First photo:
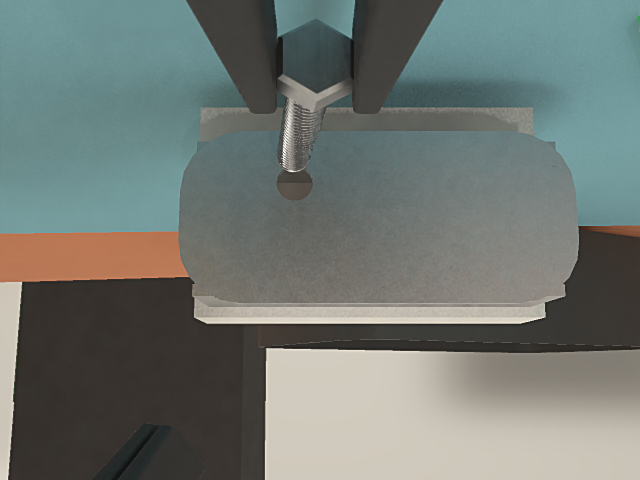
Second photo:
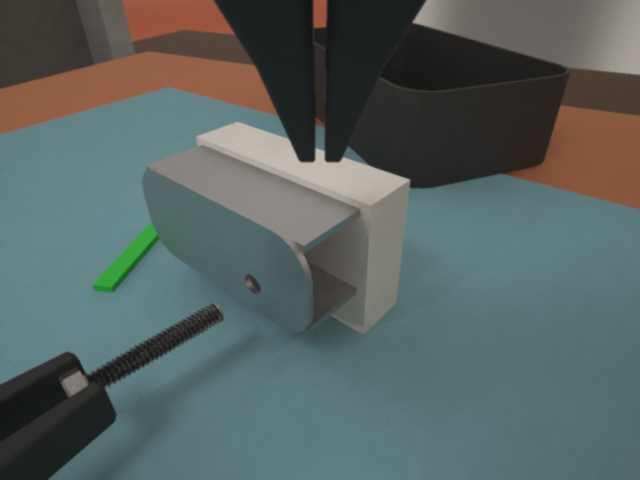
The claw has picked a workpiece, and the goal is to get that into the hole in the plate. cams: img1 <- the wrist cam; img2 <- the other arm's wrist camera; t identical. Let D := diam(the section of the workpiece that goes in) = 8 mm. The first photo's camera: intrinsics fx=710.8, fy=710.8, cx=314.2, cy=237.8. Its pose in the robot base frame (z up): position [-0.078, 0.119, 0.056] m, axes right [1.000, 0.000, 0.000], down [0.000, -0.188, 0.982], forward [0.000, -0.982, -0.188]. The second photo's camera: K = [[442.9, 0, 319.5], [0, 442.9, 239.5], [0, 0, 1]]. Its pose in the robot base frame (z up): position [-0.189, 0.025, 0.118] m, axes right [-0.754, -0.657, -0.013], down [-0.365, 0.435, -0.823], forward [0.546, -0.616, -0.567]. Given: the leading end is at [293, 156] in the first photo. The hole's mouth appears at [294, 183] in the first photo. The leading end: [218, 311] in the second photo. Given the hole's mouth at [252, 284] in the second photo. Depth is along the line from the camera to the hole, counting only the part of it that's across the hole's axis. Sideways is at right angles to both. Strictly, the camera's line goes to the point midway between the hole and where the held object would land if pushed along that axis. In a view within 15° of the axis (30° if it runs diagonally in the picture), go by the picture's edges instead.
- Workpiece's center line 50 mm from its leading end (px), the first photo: [315, 62]
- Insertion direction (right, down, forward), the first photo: [0.00, 0.19, 0.98]
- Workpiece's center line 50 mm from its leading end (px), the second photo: [75, 393]
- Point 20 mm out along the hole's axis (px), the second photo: [210, 312]
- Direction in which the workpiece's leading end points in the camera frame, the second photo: [0.73, -0.40, 0.55]
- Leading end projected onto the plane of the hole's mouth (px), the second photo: [253, 288]
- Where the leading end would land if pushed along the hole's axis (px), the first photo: [295, 176]

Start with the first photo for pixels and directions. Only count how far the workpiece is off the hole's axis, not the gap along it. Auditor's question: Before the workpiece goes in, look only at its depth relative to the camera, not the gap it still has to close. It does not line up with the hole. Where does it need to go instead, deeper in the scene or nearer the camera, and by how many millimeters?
Nearer the camera, 2 mm

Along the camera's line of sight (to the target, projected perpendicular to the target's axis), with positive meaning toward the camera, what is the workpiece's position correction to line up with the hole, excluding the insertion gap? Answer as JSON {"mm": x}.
{"mm": 2}

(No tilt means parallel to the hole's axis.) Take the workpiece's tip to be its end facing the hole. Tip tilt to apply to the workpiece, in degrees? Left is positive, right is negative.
-6°
